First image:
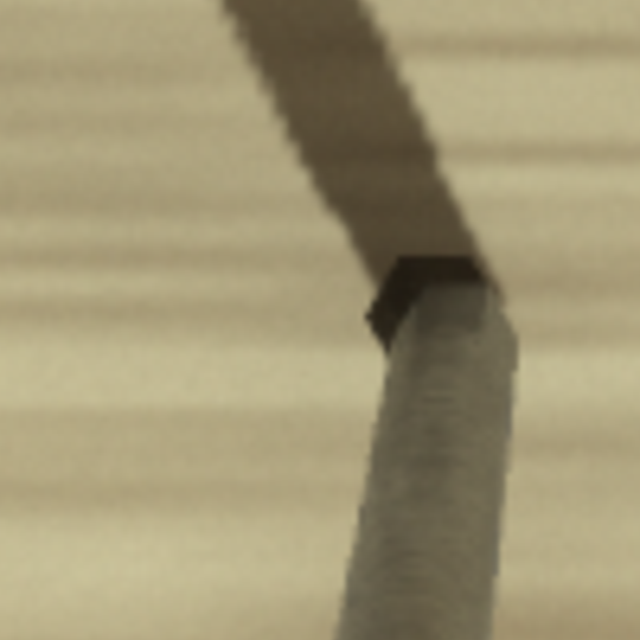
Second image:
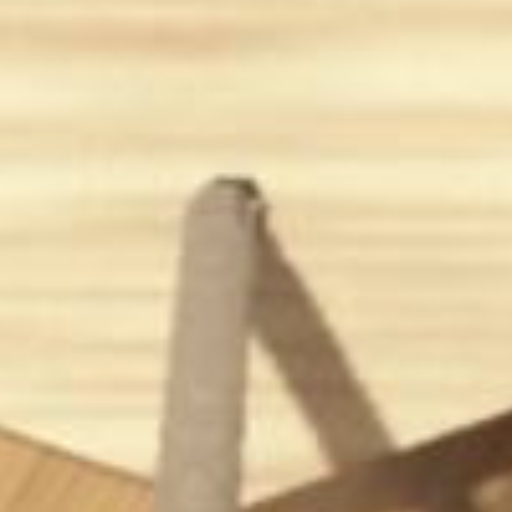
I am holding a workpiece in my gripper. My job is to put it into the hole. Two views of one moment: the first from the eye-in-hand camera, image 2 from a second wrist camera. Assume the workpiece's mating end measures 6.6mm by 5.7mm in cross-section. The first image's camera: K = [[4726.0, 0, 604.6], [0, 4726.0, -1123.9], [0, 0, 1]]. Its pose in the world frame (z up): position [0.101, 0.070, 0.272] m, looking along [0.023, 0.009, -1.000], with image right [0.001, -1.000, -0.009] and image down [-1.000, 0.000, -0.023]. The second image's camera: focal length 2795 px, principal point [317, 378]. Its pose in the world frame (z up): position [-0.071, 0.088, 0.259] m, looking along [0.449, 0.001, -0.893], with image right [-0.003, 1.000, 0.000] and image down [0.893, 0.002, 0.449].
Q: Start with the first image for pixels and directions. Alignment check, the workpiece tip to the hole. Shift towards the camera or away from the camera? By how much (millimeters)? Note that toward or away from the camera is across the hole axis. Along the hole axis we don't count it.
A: towards, 0.4 mm
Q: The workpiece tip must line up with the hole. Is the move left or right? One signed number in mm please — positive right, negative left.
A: -1.3
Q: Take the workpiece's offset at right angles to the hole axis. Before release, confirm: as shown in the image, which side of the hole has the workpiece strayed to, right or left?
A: Right
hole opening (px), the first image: [434, 316]
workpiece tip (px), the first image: [456, 337]
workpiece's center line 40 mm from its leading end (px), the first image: [419, 599]
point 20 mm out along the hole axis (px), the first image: [415, 433]
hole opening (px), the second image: [233, 210]
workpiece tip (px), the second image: [219, 210]
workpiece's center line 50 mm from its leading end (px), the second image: [199, 472]
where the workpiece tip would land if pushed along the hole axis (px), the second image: [220, 203]
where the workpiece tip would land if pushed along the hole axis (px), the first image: [457, 329]
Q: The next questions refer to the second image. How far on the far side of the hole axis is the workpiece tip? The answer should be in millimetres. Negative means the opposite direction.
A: -0.5
